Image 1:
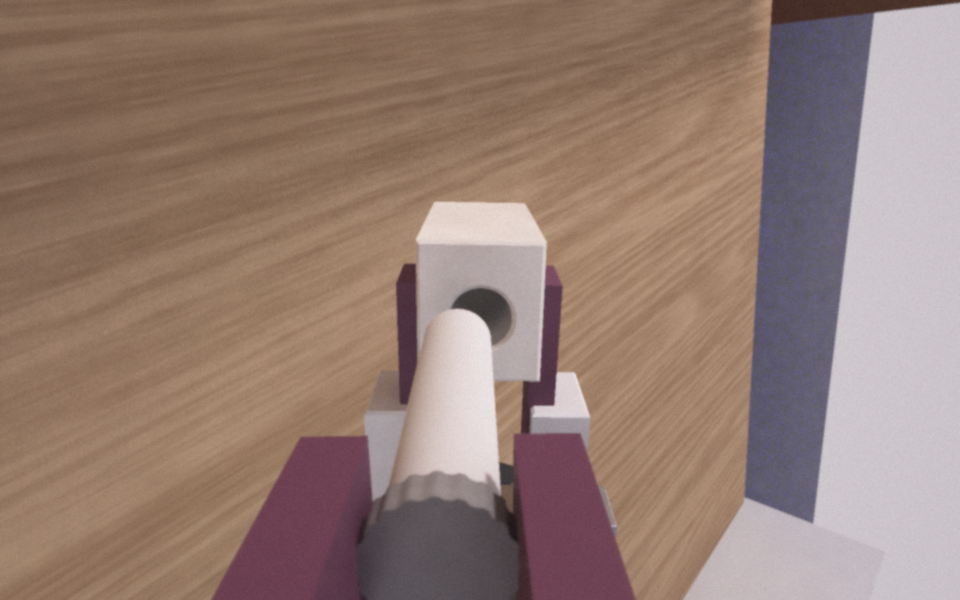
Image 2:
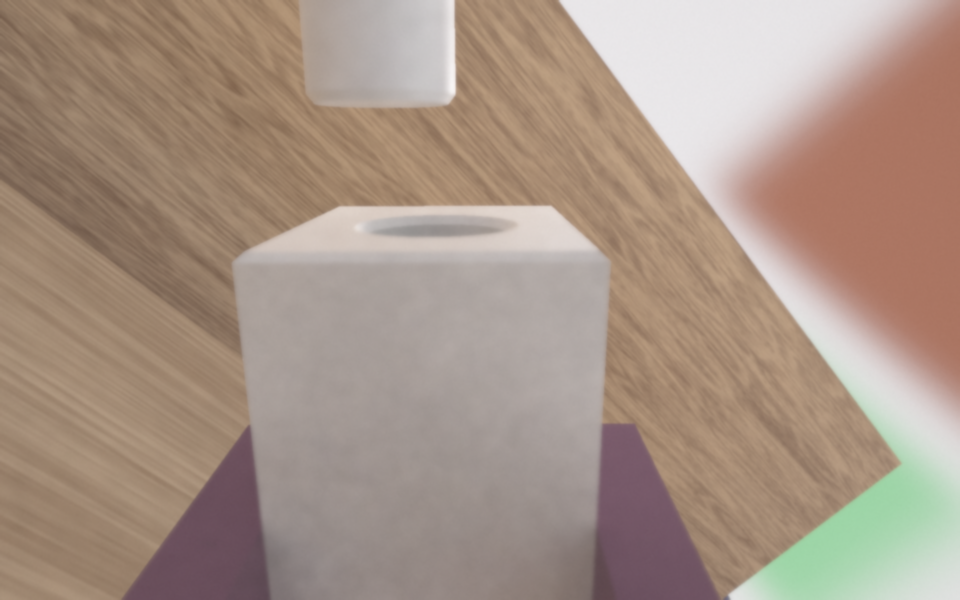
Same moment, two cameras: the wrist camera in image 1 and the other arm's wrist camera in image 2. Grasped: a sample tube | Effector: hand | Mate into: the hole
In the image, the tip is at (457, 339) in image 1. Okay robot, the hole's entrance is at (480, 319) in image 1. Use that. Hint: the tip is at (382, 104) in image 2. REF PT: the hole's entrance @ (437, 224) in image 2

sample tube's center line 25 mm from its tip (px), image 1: (453, 383)
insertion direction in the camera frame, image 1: [-0.01, -0.29, 0.96]
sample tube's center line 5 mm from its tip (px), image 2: (380, 56)
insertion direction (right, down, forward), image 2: [0.00, 0.97, 0.26]
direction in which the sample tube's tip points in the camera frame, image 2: [0.00, 0.97, 0.26]
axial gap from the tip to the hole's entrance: 14 mm
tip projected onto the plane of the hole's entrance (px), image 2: (387, 225)
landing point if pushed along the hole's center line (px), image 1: (458, 321)
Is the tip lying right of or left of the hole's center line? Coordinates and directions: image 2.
left
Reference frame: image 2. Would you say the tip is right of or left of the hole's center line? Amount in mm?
6 mm left
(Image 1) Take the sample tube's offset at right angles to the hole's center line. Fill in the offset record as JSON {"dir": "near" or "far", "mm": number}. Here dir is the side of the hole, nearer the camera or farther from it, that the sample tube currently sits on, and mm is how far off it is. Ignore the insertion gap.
{"dir": "far", "mm": 1}
